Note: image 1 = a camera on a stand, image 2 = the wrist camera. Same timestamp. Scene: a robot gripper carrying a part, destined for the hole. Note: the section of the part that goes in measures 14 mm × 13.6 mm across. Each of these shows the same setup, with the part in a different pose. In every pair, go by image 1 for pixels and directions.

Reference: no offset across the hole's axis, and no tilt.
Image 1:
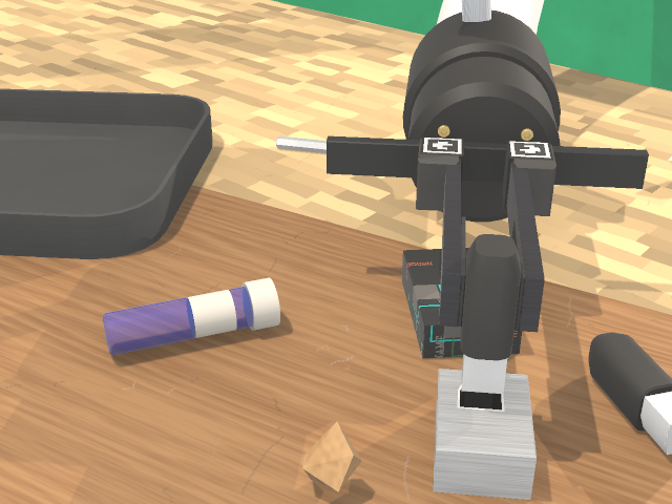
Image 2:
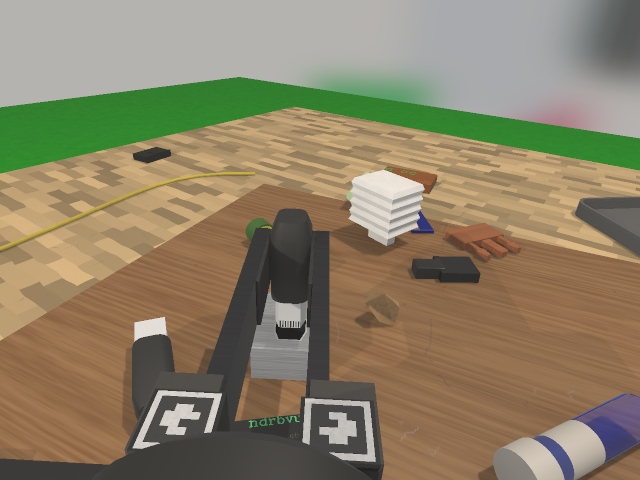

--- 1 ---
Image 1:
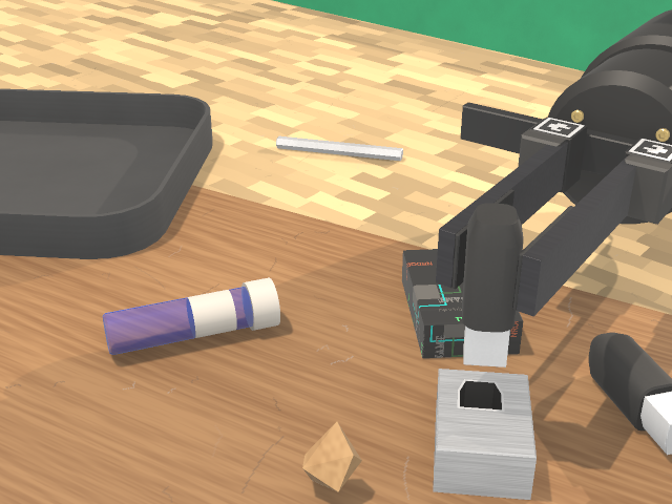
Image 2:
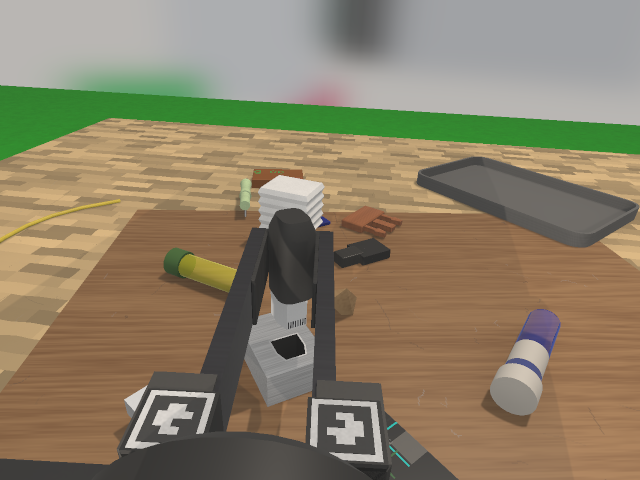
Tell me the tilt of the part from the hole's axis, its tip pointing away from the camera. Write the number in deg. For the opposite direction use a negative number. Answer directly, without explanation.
0
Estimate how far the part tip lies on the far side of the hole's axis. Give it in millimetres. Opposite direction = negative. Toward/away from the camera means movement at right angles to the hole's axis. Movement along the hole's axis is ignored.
0.0
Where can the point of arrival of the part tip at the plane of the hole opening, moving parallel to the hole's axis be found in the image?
(480,394)

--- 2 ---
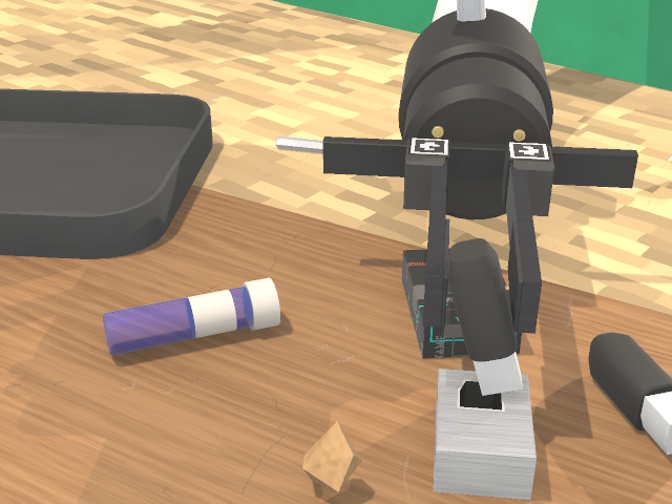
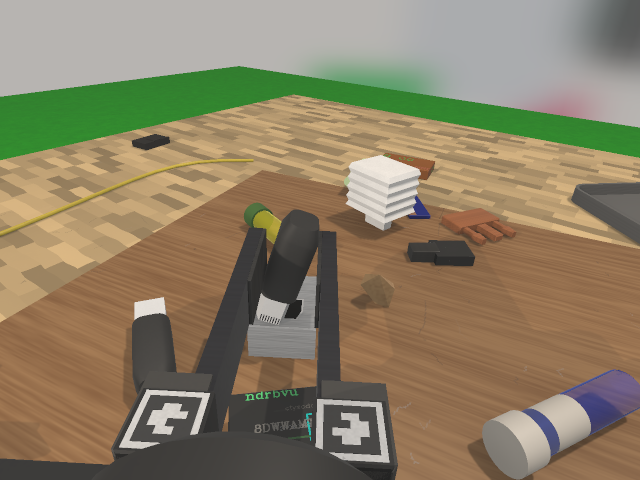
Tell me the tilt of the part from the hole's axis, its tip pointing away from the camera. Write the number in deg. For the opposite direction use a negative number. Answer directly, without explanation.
0
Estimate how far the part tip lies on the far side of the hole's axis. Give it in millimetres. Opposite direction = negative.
6.6
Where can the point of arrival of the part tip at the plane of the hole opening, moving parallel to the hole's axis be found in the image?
(501,385)
